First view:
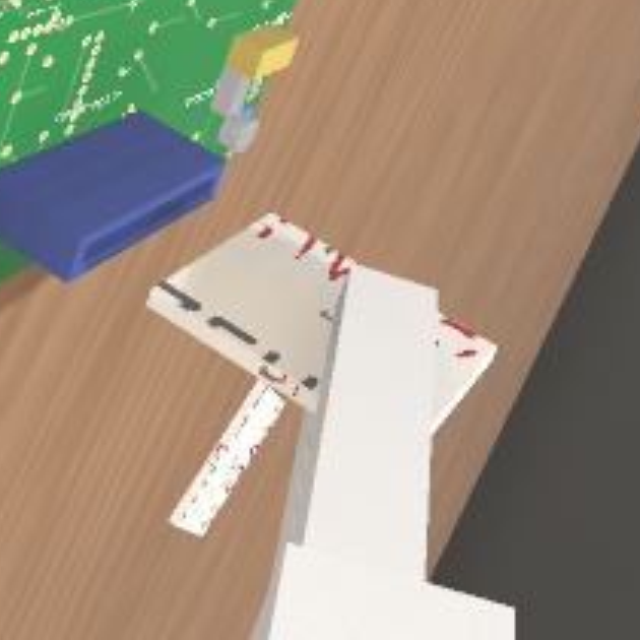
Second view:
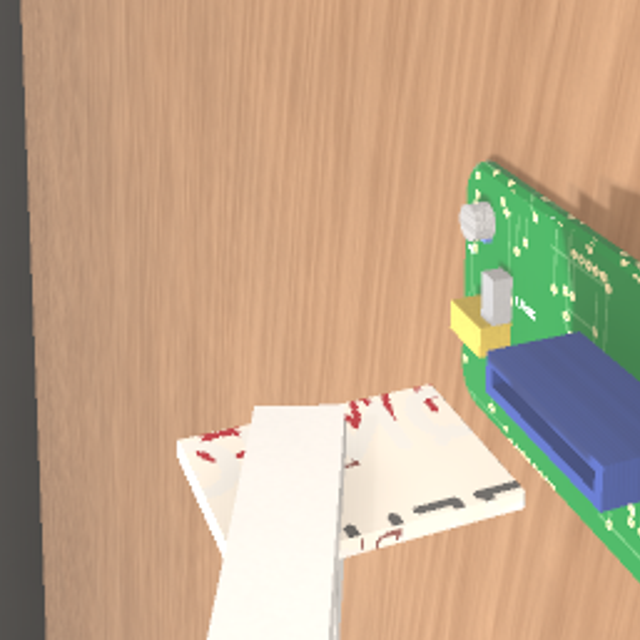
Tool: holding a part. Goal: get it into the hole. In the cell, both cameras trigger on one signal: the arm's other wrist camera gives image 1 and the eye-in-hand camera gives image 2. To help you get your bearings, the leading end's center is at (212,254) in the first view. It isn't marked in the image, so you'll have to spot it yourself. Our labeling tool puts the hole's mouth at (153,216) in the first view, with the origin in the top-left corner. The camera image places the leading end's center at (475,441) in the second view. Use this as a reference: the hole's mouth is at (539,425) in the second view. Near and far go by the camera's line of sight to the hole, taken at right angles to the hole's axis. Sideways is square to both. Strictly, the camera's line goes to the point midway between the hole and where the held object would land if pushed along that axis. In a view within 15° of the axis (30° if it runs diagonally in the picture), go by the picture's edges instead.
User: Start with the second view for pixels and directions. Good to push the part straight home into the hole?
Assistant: Yes. It's lined up and straight, so push it straight in.
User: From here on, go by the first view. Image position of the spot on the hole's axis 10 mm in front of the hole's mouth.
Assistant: (223,260)
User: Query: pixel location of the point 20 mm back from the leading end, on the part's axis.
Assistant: (359,345)
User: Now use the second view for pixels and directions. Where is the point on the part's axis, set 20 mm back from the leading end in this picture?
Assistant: (311,481)
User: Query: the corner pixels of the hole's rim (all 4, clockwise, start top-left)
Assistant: (492,367), (595,471), (593,492), (491,385)
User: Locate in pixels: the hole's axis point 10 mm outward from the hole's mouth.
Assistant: (463,443)
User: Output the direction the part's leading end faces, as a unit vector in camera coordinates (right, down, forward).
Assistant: [0.91, -0.09, 0.40]
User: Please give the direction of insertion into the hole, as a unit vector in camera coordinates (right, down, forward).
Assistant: [0.91, -0.09, 0.40]
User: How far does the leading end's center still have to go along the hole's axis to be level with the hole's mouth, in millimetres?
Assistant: 8.5 mm
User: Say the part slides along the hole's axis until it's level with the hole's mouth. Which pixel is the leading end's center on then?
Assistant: (539,425)
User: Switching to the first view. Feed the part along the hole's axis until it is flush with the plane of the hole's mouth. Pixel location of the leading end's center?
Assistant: (153,217)
